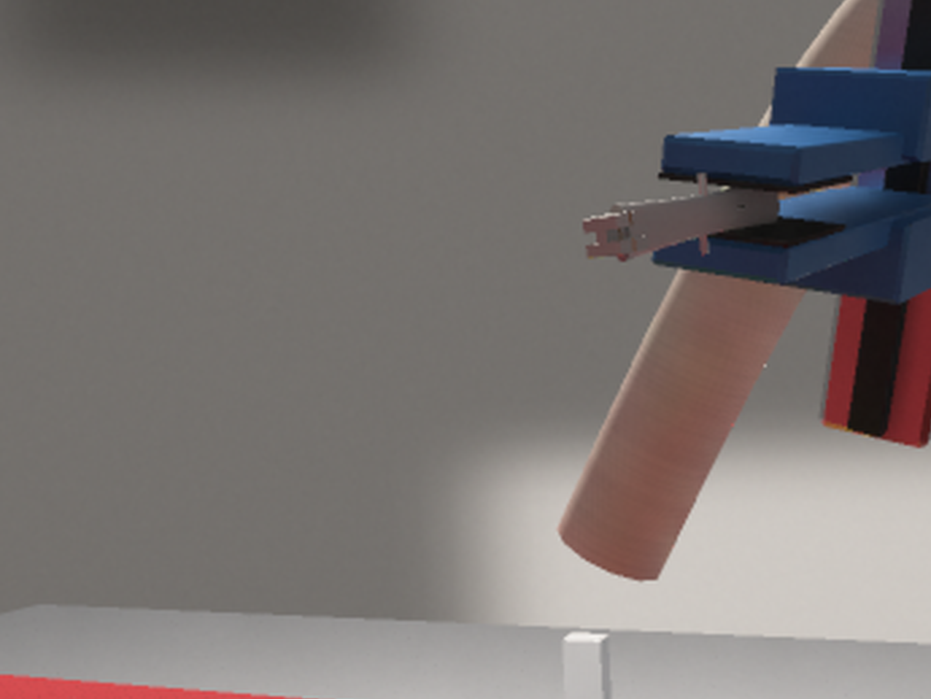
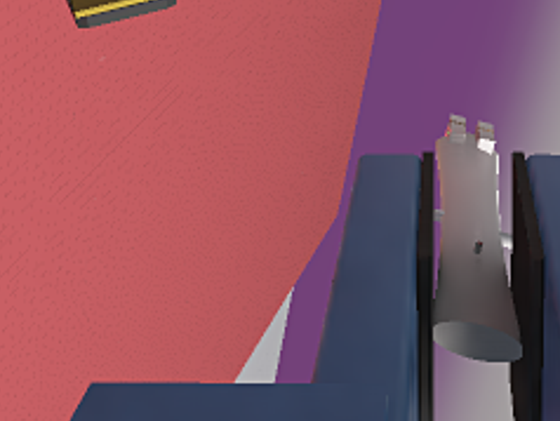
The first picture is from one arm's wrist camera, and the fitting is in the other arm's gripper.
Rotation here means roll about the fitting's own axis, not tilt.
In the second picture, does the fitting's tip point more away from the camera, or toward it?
Away
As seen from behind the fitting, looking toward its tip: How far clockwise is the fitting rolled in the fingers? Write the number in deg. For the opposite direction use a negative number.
15
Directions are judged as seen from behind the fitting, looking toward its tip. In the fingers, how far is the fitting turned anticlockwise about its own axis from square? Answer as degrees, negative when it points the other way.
-15
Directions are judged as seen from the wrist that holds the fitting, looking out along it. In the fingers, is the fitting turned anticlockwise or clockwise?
Clockwise
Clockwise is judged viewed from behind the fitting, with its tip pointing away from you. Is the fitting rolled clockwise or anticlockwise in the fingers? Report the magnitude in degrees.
15° clockwise
